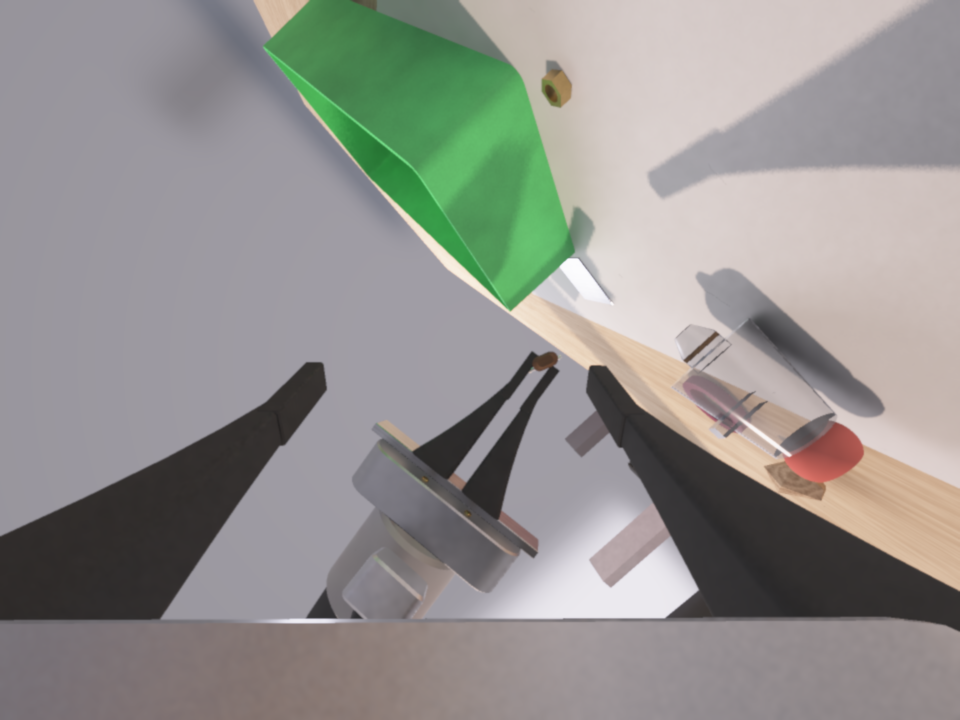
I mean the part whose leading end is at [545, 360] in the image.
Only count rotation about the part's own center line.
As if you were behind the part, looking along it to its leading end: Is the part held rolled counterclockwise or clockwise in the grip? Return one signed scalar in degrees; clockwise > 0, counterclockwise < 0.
-29
